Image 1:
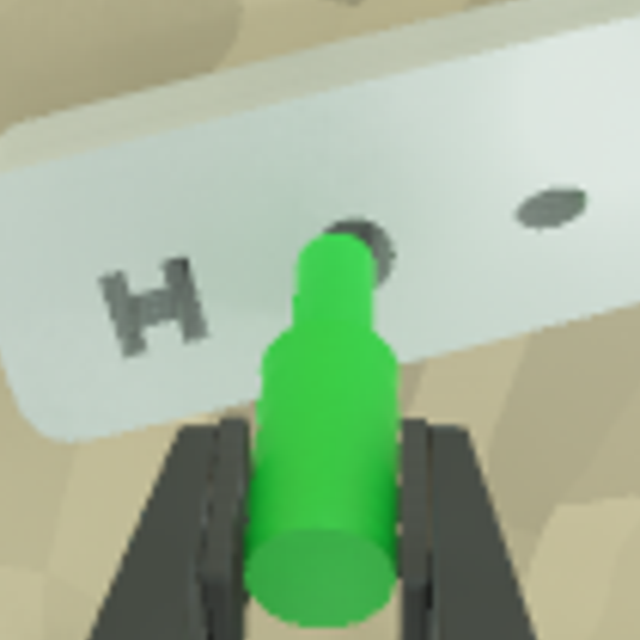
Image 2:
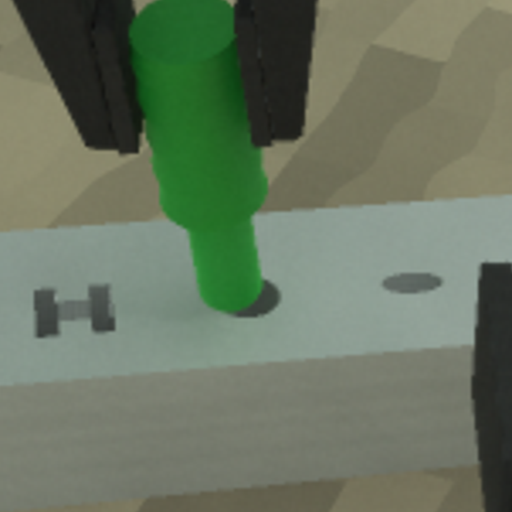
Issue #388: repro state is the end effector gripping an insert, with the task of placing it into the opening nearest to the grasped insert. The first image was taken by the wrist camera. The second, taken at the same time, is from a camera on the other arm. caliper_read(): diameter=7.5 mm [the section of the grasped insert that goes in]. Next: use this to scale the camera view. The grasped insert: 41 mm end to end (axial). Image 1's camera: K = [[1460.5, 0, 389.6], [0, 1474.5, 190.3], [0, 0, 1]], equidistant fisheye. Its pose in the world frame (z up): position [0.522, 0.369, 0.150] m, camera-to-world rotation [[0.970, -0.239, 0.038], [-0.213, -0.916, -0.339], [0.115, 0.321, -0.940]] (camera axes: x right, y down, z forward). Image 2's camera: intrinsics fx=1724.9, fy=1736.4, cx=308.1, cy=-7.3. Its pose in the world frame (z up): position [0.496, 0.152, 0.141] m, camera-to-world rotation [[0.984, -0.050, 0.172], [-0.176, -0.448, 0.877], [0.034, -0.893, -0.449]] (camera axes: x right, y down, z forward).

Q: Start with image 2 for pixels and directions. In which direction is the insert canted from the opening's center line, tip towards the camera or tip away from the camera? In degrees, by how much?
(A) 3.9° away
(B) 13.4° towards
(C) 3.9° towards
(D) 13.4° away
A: D
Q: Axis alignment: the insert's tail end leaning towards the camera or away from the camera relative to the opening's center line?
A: towards
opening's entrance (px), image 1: [353, 258]
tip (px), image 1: [336, 263]
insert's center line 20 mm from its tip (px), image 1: [329, 399]
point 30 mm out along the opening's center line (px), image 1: [388, 397]
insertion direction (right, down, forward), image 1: [-0.12, -0.32, 0.94]
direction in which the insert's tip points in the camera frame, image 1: [0.00, -0.54, 0.84]
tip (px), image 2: [231, 288]
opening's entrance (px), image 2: [246, 296]
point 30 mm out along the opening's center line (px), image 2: [250, 72]
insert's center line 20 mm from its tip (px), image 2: [209, 169]
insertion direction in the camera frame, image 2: [-0.03, 0.89, 0.45]
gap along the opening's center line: 1 mm
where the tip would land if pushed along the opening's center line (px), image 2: [230, 295]
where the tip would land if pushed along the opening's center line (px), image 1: [335, 259]
